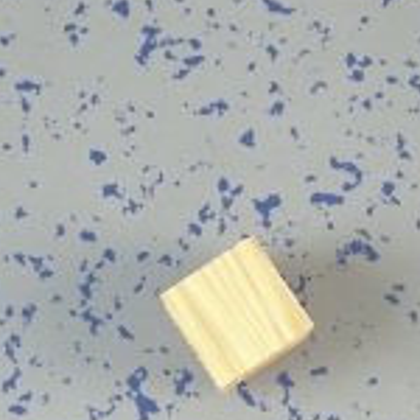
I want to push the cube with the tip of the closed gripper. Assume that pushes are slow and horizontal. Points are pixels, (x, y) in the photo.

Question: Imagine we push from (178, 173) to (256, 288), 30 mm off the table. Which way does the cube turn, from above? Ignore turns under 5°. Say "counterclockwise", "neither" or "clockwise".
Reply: clockwise
